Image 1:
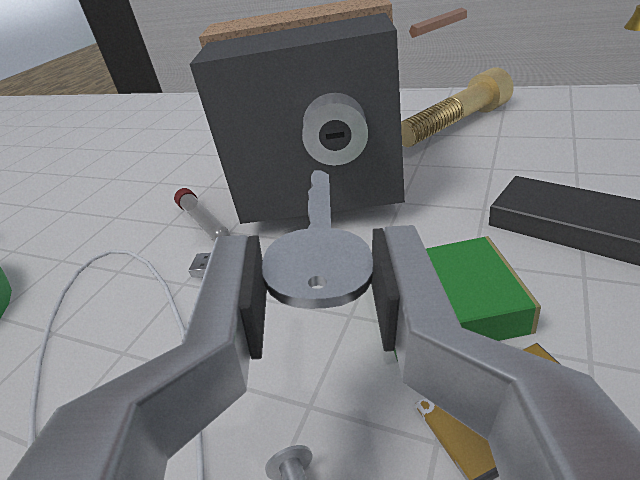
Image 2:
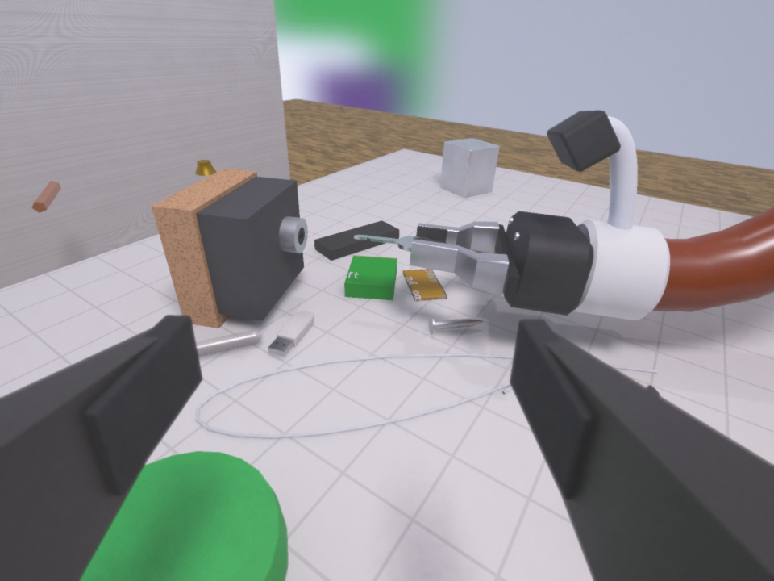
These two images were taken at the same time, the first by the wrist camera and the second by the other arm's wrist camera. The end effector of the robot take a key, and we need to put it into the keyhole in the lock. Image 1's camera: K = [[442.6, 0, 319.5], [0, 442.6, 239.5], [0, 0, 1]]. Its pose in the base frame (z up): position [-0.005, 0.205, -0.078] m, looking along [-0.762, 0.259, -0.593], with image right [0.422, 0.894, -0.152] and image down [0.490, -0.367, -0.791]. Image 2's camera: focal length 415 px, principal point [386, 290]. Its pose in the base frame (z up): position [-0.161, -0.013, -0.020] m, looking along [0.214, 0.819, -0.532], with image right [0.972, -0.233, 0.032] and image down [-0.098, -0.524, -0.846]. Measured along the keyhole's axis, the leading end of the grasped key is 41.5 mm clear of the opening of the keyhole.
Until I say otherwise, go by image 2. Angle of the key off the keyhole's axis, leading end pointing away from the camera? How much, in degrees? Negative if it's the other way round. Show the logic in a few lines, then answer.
If it were straight, the key would be seen about 76° from end-on
It's seen about 76° from end-on
Its back end leans 76 - 76 = 0°
So: 0
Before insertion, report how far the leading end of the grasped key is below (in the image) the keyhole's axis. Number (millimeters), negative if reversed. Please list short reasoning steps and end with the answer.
Leading end at [354, 236], keyhole at [301, 235]
Gap along the axis ≈ 41.5 mm
Pushed straight in, it lands at [297, 230]
Its miss has a component of 5.3 px up in the image
Scale that way ≈ 1.41 px/mm
Offset = 5.3 / 1.41 = 3.8 mm
So: -3.8
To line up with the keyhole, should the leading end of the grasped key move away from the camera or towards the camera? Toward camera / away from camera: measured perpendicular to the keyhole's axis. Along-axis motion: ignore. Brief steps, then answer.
Image 2: leading end at [354, 236], keyhole at [301, 235]
Image 1: leading end at [317, 173], keyhole at [335, 135]
Let g be the gap along the axis, d the offset away from image 2's camera, and s the offset downward in image 2
s ≈ -3.8 mm
In image 2 it looks 35.7 mm out along the axis: 0.93 g + 0.36 d = 35.7
In image 1 it looks -6.1 mm across the axis (right is positive): 0.92 d - 0.39 s = -6.1
Solving: g = 41.6 mm, d = -8.2 mm
So: Away
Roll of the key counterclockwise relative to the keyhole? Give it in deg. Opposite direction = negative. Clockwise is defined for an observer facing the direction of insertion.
-6
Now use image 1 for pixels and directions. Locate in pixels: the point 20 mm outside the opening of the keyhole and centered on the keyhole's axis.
[336, 159]
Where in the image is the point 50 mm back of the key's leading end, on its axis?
[317, 285]
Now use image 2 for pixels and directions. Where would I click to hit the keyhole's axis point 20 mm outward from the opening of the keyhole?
[327, 239]
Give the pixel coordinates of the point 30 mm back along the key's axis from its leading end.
[397, 241]
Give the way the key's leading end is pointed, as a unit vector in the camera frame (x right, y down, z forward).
[-0.98, -0.13, 0.15]
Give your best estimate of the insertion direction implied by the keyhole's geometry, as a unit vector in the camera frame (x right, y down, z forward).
[-0.98, -0.13, 0.15]
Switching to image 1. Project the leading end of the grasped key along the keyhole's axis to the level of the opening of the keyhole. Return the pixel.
[317, 120]
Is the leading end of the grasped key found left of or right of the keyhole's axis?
Left
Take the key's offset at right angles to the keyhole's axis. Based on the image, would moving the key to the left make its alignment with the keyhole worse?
Yes
